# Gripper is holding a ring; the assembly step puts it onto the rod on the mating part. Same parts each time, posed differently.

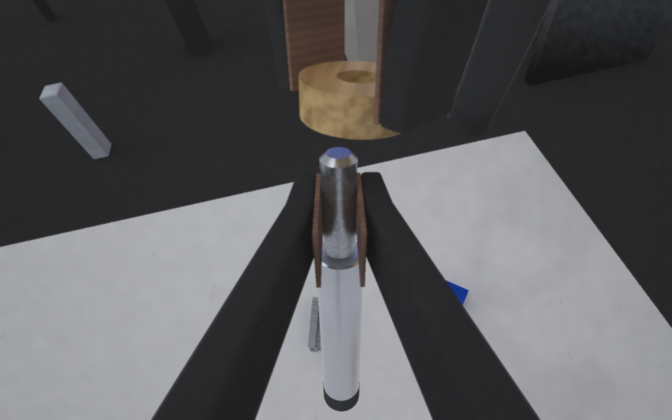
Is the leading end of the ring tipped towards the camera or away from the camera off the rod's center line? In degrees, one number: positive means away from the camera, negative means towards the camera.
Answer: 0
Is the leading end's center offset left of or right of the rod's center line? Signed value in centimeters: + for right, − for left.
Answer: +0.53
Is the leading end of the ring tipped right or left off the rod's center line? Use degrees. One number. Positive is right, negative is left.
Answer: -3
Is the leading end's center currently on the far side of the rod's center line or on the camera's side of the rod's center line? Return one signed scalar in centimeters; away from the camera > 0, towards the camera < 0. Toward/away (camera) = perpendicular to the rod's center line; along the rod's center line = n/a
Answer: +0.12
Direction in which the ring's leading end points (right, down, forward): [-0.03, 0.82, 0.57]
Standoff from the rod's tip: 1.13 cm

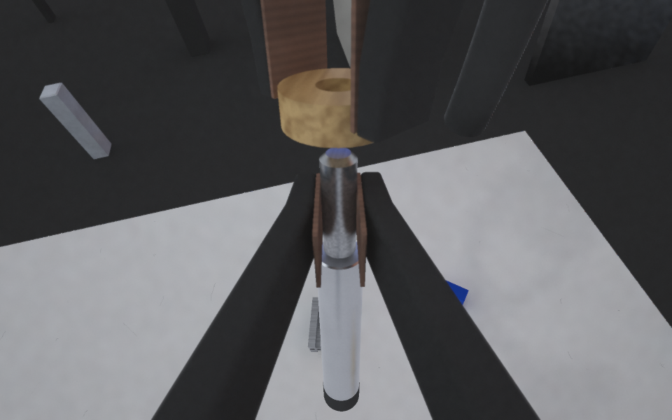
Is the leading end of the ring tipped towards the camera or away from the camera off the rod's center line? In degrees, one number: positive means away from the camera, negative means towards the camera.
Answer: 0
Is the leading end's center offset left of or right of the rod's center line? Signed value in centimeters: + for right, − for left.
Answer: 0.00
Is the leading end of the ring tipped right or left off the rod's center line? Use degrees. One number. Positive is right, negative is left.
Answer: 0
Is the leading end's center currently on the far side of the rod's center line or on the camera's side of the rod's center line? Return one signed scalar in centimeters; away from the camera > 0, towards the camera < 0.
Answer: 0.00
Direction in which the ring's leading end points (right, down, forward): [0.01, 0.82, 0.57]
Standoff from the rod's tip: 0.95 cm

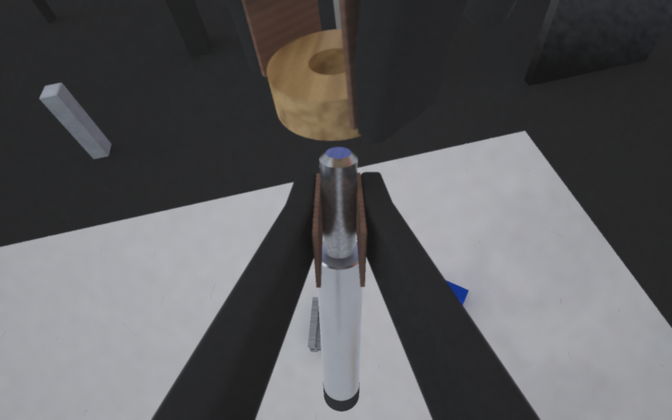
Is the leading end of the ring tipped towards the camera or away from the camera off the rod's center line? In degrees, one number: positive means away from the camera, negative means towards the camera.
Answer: +15
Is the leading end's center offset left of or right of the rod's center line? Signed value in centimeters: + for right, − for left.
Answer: 0.00
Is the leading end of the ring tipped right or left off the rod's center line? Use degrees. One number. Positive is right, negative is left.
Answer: +5
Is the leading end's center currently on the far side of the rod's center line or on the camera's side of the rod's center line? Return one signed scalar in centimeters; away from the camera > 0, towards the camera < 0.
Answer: -0.57
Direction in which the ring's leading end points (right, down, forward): [0.10, 0.64, 0.76]
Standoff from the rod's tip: 1.83 cm

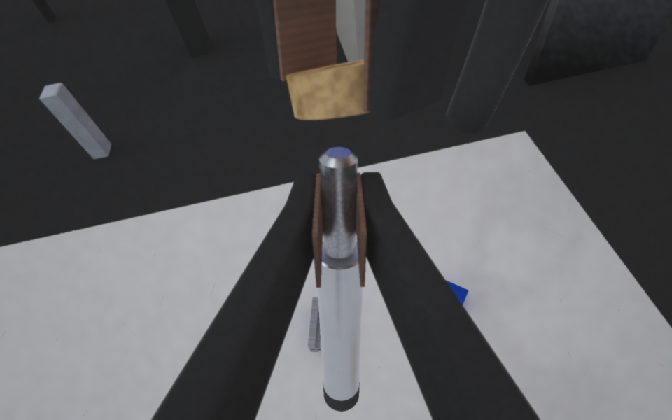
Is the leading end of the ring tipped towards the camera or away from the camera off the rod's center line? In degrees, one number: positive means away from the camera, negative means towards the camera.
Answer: -12
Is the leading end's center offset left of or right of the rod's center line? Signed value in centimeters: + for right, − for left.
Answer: +0.38
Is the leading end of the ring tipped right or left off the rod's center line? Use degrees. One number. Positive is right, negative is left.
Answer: +9
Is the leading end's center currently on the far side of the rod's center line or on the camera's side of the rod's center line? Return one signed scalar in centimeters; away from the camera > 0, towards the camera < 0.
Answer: +0.08
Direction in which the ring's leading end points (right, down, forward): [0.16, 0.91, 0.37]
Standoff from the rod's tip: 1.42 cm

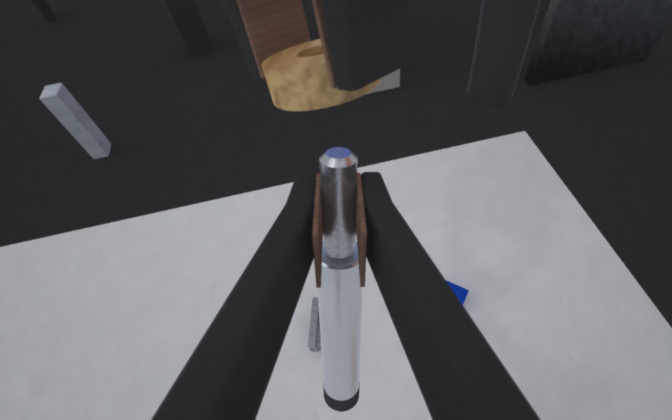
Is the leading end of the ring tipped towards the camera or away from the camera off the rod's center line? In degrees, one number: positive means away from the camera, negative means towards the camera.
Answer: -1
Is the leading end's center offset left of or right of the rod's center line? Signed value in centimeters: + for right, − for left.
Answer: -0.32
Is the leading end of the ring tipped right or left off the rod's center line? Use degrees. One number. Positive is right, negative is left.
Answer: +11
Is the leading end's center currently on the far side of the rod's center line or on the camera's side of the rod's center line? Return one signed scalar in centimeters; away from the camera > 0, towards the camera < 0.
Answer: +0.89
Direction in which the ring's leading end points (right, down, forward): [0.21, 0.81, 0.55]
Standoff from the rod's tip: 1.67 cm

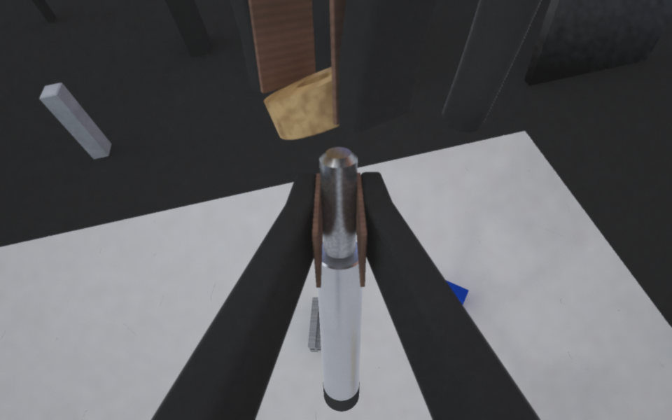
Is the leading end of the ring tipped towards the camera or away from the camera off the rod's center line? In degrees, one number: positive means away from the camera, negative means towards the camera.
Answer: -9
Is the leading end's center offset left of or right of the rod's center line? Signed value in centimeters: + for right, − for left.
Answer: -0.23
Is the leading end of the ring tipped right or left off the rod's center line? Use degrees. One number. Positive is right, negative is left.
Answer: +20
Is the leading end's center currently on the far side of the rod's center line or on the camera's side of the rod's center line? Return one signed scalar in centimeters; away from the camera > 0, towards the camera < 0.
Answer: +0.51
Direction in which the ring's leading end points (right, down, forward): [0.35, 0.84, 0.42]
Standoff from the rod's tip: 0.99 cm

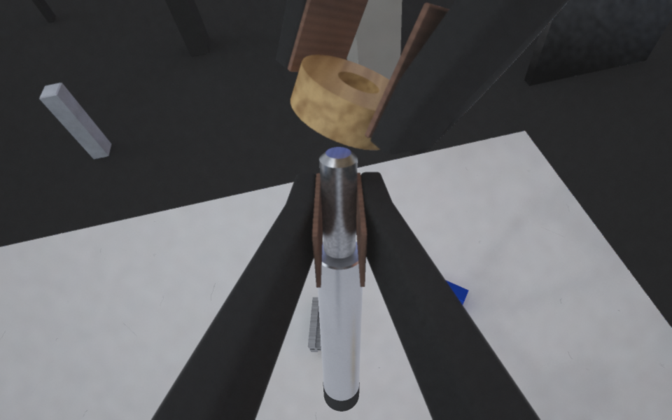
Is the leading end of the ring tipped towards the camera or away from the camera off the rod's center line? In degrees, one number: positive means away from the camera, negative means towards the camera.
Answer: +3
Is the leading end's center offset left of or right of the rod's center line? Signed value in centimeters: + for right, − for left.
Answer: +0.19
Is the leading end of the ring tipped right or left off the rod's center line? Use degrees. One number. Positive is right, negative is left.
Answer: -21
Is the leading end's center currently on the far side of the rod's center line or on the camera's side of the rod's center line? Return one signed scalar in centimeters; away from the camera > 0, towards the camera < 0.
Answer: +0.18
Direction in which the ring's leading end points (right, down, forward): [-0.34, 0.74, 0.58]
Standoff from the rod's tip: 1.04 cm

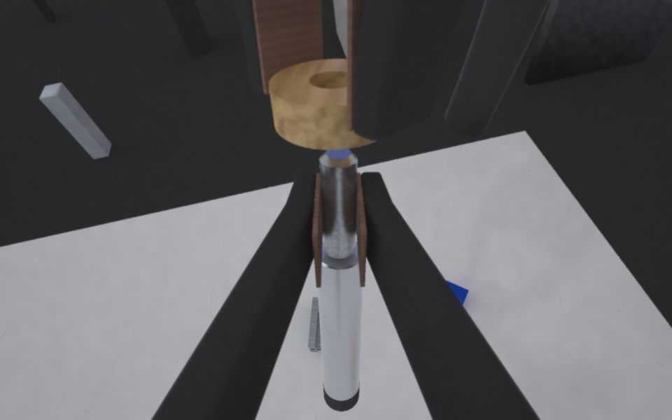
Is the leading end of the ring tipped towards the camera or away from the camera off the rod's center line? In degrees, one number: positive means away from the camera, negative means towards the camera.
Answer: +4
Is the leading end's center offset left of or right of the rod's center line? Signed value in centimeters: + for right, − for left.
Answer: -0.10
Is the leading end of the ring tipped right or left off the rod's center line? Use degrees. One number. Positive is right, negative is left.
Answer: +1
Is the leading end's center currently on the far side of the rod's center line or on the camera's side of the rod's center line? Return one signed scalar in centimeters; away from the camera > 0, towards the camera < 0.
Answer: -0.52
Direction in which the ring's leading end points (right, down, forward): [0.03, 0.78, 0.62]
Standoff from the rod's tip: 1.26 cm
